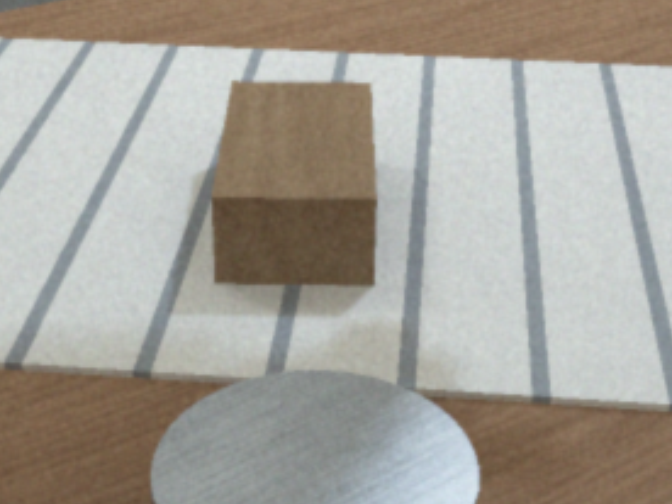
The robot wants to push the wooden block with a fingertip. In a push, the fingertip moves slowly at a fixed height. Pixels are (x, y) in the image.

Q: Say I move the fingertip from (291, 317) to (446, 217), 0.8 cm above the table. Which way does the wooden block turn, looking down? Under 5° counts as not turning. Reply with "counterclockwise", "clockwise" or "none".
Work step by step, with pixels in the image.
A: In the image, it goes mostly right.
The center of mass is at (298, 176). Projected to the push's height, it's at (298, 199).
The push's line passes below the center of mass.
Pushing right, below the center of mass, turns it counterclockwise.
Answer: counterclockwise
